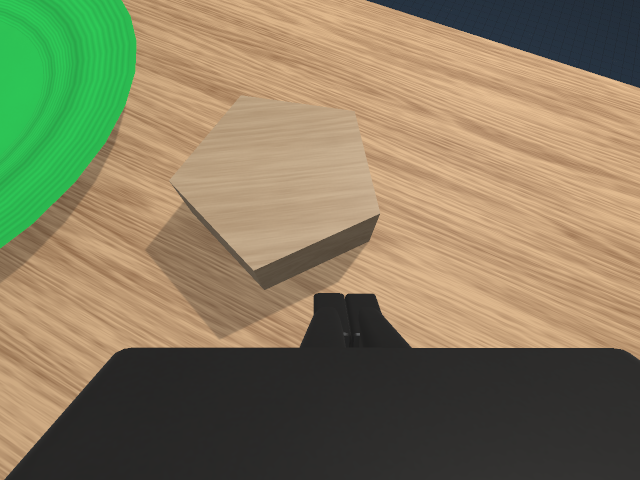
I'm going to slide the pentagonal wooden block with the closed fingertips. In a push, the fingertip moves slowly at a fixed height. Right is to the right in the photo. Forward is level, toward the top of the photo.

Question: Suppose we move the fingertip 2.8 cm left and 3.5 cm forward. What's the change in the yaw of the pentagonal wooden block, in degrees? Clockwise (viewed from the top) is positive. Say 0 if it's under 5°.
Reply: 23

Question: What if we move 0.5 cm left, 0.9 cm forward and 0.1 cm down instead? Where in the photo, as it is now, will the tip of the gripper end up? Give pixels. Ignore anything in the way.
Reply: [329, 293]
